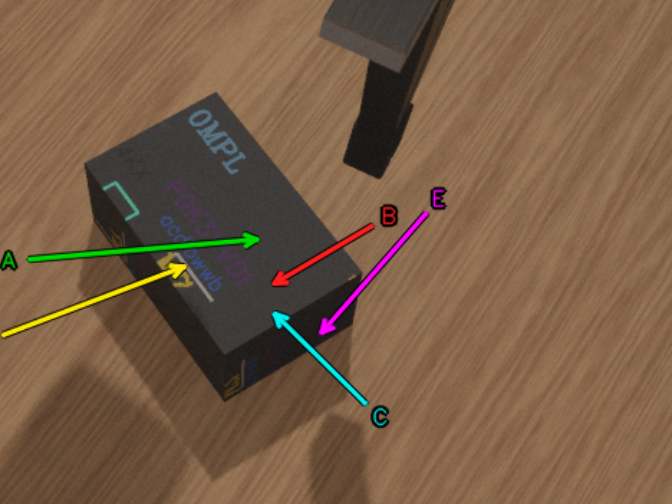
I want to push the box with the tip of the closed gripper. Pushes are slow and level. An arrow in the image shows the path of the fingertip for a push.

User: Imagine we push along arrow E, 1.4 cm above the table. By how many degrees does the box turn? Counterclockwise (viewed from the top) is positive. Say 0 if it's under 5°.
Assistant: -23
